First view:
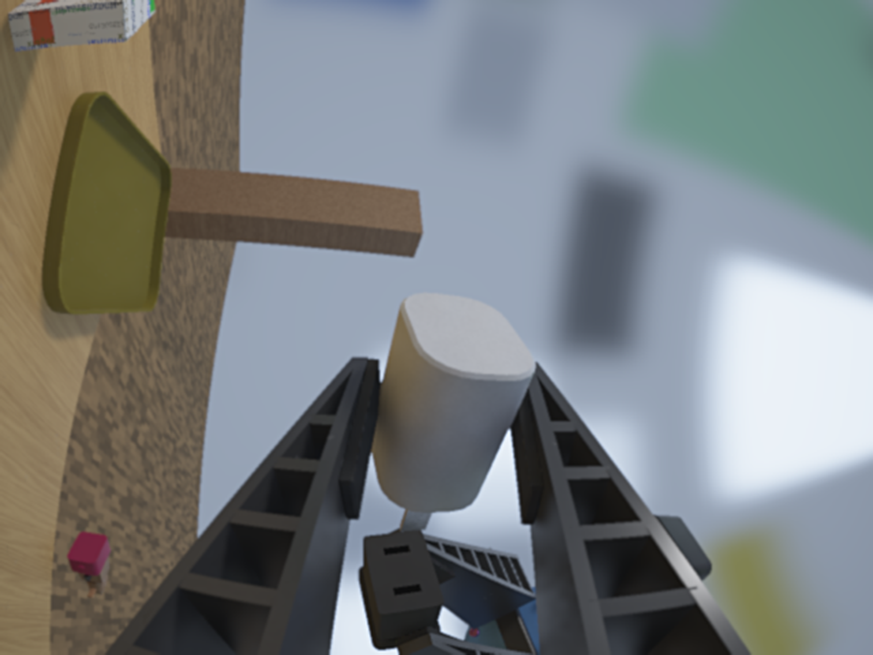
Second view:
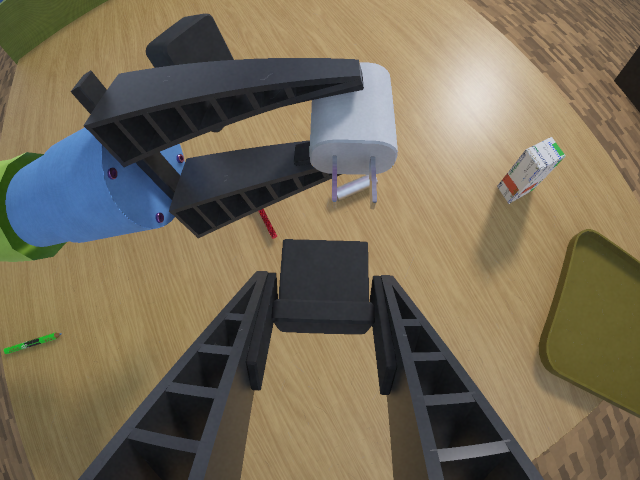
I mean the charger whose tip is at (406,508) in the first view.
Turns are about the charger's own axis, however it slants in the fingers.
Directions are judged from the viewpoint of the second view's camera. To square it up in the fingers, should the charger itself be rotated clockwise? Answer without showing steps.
No
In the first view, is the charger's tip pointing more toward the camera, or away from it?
Away
